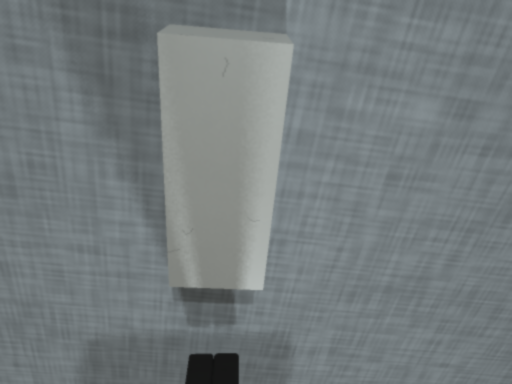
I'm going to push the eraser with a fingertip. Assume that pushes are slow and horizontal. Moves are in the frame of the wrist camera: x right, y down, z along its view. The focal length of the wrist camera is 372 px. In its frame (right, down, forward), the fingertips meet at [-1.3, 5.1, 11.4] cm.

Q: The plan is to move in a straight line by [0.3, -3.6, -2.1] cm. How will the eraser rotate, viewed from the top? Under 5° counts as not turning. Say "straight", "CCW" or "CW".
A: straight
